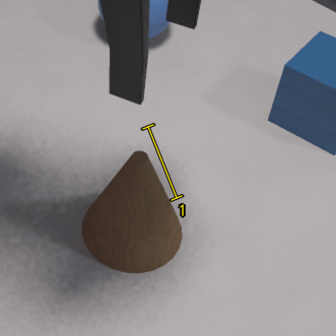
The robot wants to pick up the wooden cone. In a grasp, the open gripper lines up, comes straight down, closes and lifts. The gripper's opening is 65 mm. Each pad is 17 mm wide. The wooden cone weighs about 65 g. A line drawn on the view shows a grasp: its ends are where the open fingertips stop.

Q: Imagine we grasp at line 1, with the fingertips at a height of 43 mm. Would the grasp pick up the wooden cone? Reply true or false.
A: false
